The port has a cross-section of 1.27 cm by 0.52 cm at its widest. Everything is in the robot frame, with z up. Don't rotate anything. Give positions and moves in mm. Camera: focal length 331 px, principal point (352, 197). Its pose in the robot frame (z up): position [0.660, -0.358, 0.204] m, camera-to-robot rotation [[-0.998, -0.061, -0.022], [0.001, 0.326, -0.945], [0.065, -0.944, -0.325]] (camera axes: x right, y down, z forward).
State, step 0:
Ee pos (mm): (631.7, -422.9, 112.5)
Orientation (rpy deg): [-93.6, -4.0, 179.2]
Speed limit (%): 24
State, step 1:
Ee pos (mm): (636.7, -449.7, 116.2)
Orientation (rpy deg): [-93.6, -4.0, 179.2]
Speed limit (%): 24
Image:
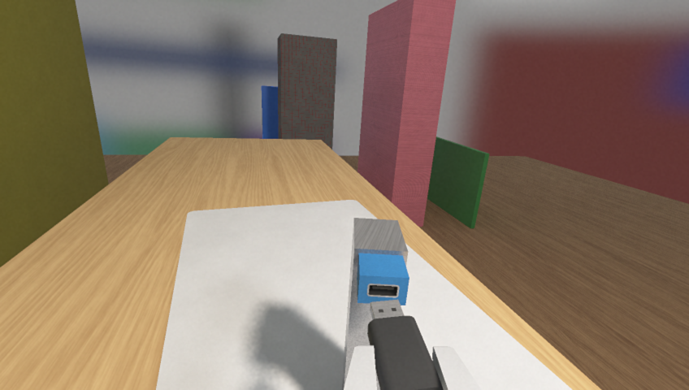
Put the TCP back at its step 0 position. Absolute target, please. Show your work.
Now at (636.7, -449.7, 116.2)
Move by (-5.0, 26.8, -3.7)
x: 636.7 - 5.0 = 631.7
y: -449.7 + 26.8 = -422.9
z: 116.2 - 3.7 = 112.5
Answer: (631.7, -422.9, 112.5)

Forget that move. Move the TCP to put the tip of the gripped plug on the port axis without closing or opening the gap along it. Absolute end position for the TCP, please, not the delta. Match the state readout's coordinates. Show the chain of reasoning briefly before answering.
Now at (636.7, -449.7, 116.2)
Move by (-0.4, 0.0, 0.6)
x: 636.7 - 0.4 = 636.3
y: -449.7 + 0.0 = -449.7
z: 116.2 + 0.6 = 116.8
Answer: (636.3, -449.7, 116.8)
